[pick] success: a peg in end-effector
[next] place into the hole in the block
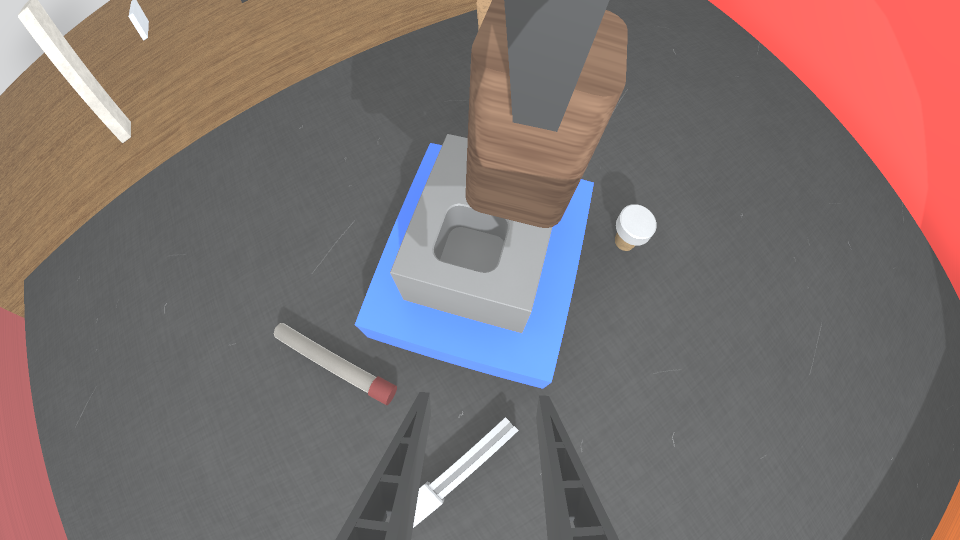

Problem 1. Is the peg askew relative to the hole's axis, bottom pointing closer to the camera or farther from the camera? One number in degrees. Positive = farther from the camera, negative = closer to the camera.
+2
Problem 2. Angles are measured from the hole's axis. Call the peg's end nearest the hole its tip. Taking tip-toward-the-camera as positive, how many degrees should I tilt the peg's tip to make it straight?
2 degrees
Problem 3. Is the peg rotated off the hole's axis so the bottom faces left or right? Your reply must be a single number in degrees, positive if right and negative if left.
-2
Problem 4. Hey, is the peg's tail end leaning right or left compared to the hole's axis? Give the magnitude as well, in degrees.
Right, 2°
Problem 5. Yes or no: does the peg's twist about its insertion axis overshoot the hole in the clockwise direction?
No
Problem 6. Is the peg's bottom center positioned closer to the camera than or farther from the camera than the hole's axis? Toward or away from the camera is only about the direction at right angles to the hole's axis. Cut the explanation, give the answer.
Closer
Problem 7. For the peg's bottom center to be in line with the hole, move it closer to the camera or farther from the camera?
Farther
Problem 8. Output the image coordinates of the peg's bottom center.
[520, 178]
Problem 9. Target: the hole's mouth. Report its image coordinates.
[471, 236]
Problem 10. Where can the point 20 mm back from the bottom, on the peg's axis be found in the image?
[529, 141]
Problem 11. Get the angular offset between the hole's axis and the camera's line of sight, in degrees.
27°
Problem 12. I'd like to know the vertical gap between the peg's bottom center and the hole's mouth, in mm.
75.1 mm
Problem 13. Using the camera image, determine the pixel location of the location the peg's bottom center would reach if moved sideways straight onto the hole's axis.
[469, 139]
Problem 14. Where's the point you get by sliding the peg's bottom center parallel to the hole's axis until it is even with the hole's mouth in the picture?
[505, 267]
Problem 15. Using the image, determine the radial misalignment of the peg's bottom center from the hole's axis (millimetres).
23.5 mm
